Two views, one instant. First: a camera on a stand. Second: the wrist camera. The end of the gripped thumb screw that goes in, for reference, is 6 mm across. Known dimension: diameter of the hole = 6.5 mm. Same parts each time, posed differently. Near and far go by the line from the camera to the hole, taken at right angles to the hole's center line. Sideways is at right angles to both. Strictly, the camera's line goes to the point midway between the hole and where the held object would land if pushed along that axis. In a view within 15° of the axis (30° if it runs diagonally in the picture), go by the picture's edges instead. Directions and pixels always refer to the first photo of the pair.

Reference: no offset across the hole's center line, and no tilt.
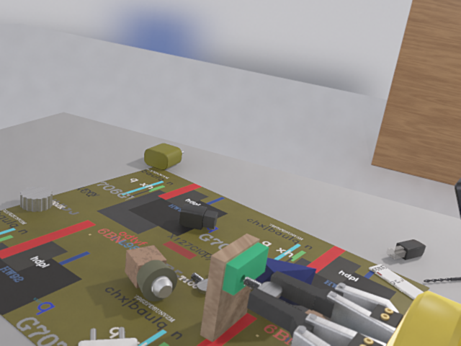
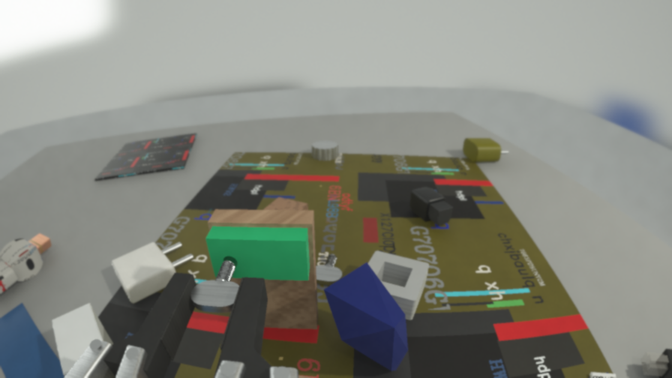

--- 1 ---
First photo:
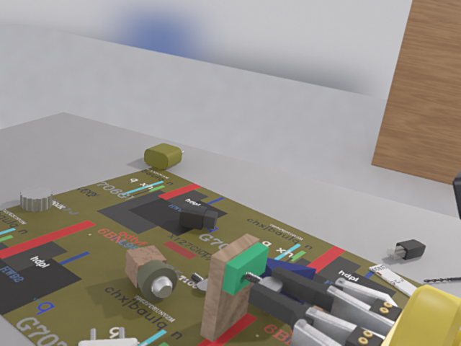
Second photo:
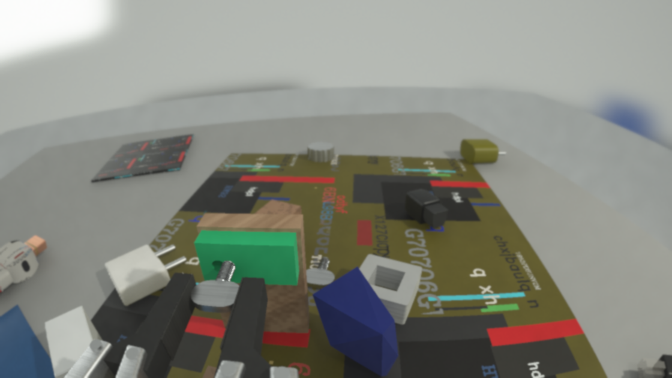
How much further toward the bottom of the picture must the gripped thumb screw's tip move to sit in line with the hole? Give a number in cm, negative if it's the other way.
+0.3
